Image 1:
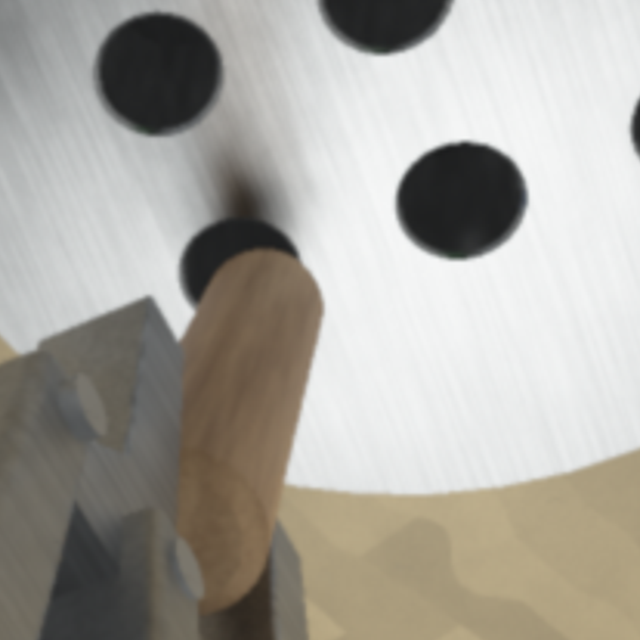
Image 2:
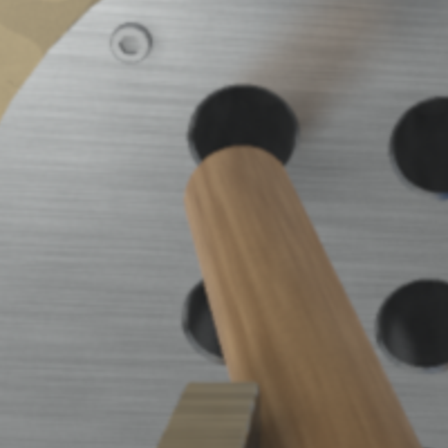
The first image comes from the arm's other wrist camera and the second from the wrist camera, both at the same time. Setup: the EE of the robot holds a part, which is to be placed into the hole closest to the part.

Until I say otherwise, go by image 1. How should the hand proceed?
Swing the part's back end 5° right and 12° to the far side, pivoting on its tip. Move the part 4 mm left and 1 mm to the far side. Then slide it straight in.
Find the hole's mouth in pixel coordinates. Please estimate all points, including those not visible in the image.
[240, 274]
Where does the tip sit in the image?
[266, 304]
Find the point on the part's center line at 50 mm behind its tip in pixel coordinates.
[223, 414]
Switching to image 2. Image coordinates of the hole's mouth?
[244, 137]
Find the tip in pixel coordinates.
[236, 191]
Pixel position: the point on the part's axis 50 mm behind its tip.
[303, 370]
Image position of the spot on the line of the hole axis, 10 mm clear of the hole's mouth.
[238, 161]
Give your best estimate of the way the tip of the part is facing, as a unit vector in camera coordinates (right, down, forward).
[-0.29, -0.26, 0.92]
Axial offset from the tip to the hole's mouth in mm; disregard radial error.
12 mm
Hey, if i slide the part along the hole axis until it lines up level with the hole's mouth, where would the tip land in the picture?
[243, 160]
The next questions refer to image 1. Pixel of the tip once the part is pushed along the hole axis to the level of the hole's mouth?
[265, 265]
